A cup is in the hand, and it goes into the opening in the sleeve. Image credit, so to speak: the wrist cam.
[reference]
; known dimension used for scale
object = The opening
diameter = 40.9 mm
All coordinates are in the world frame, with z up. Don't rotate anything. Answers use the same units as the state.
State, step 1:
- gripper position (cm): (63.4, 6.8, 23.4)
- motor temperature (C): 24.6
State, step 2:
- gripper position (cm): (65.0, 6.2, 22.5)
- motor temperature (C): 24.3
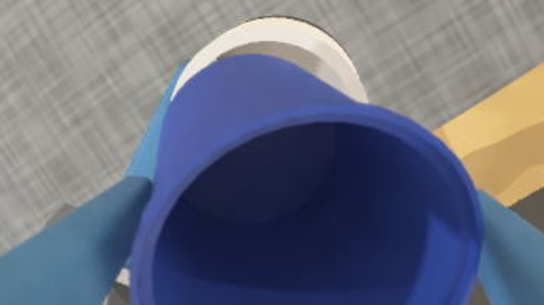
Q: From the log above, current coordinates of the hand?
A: (65.0, 6.2, 22.5)
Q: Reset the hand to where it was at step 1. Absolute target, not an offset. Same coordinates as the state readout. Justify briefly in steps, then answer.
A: Now at (65.0, 6.2, 22.5)
Move by (-1.6, 0.6, 0.9)
x: 65.0 - 1.6 = 63.4
y: 6.2 + 0.6 = 6.8
z: 22.5 + 0.9 = 23.4
Answer: (63.4, 6.8, 23.4)
